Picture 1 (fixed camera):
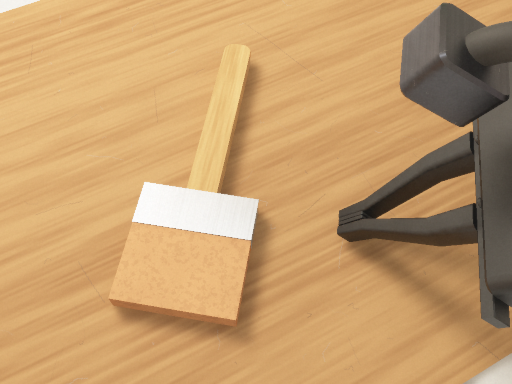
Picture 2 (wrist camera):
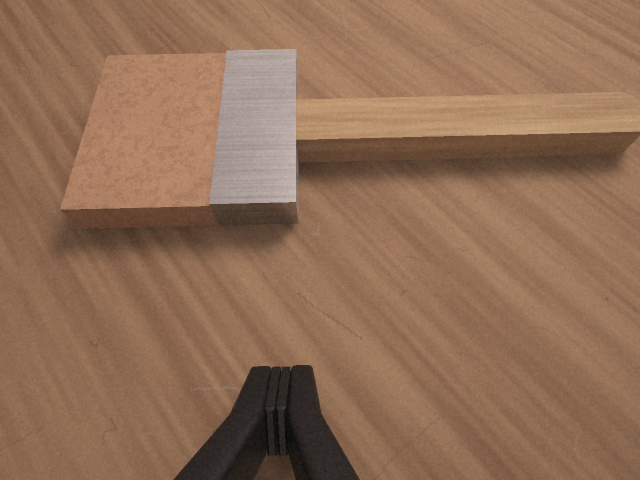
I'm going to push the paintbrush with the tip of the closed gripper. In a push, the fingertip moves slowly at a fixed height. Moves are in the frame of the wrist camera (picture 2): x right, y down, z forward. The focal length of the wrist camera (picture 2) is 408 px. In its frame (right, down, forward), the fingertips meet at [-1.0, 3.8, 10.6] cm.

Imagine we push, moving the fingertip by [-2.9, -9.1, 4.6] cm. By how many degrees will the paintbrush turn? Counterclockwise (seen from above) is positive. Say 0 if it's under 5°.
-27
